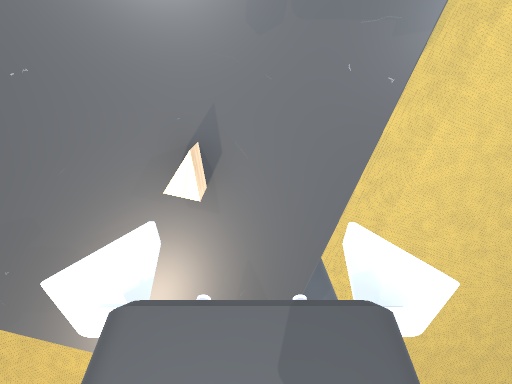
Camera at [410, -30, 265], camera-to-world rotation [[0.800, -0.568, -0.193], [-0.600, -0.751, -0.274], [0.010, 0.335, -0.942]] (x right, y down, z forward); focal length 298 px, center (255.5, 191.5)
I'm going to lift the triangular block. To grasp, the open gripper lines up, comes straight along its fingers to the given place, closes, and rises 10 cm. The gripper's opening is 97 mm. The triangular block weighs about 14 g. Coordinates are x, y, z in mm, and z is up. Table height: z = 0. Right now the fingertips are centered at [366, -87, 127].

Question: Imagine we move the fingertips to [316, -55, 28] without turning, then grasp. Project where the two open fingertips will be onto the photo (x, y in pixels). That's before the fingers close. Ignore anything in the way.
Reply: [122, 183] and [238, 184]

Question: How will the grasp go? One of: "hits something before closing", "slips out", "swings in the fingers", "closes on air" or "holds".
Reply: holds
